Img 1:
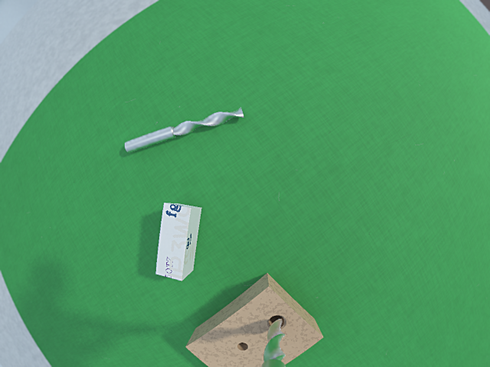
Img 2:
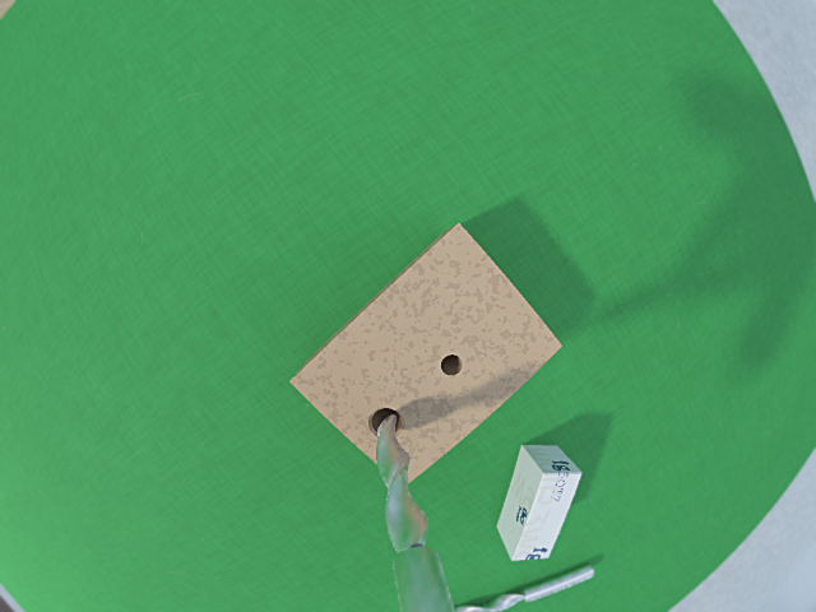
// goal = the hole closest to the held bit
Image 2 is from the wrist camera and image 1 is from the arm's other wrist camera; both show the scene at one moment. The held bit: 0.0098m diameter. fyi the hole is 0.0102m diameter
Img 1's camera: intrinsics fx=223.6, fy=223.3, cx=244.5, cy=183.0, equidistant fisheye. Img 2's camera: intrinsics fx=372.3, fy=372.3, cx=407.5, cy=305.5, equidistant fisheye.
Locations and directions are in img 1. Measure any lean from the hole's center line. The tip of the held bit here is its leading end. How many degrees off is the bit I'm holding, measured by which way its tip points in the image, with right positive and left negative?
4°
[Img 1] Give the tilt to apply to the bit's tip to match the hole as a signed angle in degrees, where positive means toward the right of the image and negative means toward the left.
-4°
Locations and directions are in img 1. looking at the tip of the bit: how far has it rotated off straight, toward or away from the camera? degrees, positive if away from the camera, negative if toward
+10°
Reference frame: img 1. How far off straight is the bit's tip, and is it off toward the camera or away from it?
10°, away from the camera
